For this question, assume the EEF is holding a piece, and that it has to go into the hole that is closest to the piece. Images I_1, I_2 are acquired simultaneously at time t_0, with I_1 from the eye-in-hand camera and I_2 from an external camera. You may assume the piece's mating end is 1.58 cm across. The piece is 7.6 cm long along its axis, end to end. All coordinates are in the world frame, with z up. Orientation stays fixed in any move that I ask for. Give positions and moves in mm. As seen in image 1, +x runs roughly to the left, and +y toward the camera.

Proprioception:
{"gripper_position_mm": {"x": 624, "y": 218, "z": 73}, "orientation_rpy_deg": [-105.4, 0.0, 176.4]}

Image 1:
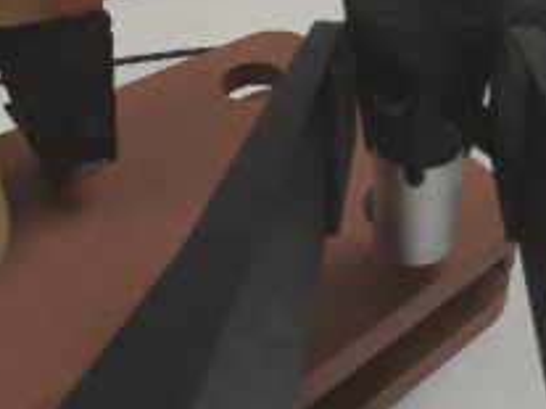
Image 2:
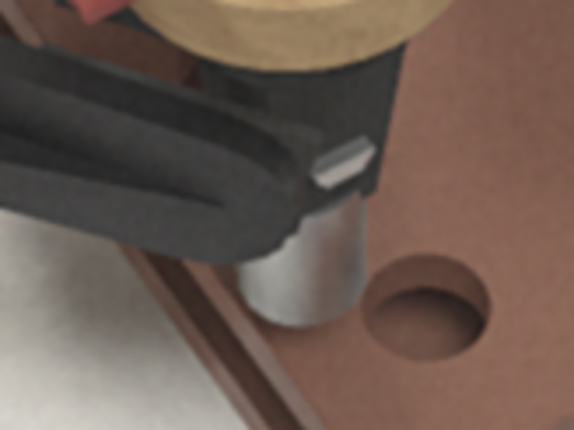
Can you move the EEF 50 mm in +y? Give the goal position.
{"x": 624, "y": 268, "z": 73}
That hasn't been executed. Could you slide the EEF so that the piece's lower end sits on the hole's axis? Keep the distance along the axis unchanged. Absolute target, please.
{"x": 626, "y": 203, "z": 73}
